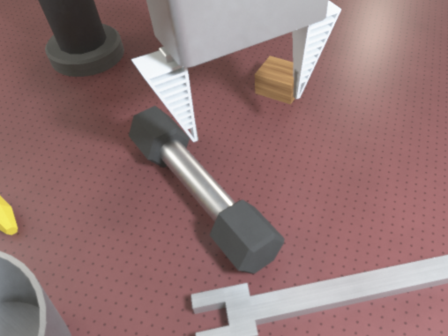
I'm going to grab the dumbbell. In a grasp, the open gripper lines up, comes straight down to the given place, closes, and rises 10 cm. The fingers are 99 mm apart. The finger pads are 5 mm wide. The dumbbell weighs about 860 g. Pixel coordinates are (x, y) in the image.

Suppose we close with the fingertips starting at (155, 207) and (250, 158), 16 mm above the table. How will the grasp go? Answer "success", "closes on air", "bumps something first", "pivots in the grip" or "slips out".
success
